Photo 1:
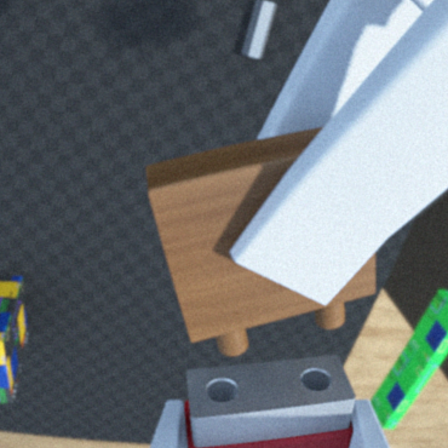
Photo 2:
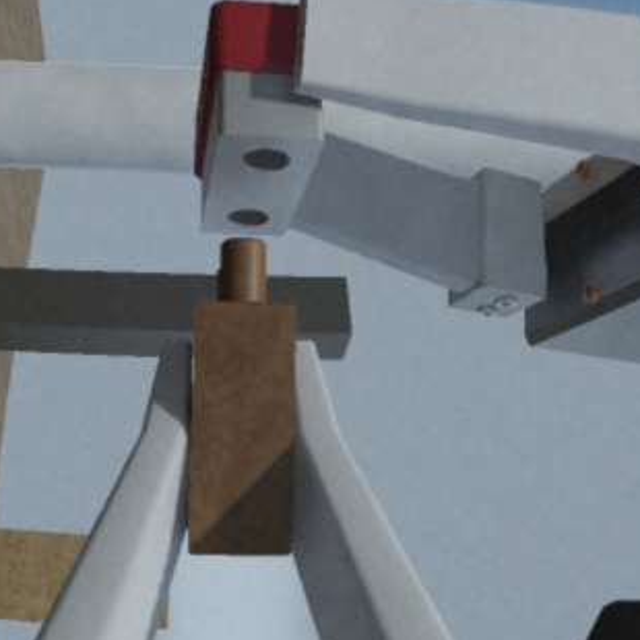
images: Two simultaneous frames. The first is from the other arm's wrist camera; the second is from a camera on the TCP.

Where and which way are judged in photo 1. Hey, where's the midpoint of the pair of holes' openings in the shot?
(269, 384)
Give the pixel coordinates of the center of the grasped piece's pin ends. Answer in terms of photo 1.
(282, 334)
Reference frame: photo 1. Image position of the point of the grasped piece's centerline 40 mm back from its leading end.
(257, 166)
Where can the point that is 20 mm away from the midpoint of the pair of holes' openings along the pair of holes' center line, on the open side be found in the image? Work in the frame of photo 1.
(273, 317)
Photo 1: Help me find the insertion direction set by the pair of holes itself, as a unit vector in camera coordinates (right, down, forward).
[-0.02, 0.82, 0.57]
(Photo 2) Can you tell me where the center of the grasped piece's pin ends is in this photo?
(239, 255)
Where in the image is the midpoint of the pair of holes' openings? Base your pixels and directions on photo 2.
(255, 191)
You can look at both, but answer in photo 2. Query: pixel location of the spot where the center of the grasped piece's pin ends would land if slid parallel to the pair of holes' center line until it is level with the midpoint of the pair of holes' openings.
(239, 183)
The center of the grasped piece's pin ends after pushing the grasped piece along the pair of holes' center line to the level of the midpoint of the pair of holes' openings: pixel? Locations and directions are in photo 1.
(279, 374)
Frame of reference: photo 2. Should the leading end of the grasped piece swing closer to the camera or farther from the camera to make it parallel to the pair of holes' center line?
farther
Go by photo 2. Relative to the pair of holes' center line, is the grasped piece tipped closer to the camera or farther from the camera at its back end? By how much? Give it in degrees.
farther, 9.6°
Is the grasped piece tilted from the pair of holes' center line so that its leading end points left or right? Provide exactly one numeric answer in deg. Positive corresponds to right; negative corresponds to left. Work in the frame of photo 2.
1.2
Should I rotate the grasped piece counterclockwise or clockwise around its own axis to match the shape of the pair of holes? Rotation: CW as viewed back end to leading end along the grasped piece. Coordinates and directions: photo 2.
clockwise
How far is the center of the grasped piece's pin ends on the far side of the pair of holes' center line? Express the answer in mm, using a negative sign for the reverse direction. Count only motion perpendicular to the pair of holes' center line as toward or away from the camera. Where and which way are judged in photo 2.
-3
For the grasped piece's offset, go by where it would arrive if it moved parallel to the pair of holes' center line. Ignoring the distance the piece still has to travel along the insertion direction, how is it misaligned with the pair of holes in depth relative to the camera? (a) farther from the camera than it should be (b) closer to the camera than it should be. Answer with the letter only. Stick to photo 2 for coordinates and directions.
b
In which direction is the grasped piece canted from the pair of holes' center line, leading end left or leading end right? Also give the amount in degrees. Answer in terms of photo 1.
right, 9.3°
